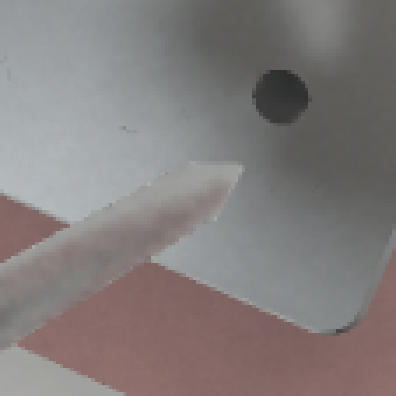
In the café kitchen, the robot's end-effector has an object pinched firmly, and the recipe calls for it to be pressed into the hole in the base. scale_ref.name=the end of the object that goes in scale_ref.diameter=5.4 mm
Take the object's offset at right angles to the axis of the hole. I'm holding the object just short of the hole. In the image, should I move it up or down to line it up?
up
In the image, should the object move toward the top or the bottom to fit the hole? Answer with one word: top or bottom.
top
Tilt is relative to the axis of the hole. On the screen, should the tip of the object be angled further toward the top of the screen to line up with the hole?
Yes
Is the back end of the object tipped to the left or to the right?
left
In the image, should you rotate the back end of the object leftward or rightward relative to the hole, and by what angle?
Rightward, 13°
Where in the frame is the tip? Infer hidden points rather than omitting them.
[239, 167]
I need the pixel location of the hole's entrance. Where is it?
[281, 97]
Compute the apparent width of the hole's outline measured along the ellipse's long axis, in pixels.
58 px
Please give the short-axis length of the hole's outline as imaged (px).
54 px
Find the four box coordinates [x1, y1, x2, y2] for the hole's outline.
[253, 69, 309, 124]
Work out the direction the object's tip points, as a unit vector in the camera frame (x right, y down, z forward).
[0.45, -0.24, 0.86]
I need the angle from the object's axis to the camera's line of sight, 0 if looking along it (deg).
31°
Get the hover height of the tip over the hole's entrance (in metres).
0.018 m
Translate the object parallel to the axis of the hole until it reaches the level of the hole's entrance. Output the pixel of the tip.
[283, 108]
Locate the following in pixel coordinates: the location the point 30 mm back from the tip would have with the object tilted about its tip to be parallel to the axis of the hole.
[141, 299]
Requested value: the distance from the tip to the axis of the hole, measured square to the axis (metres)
0.001 m
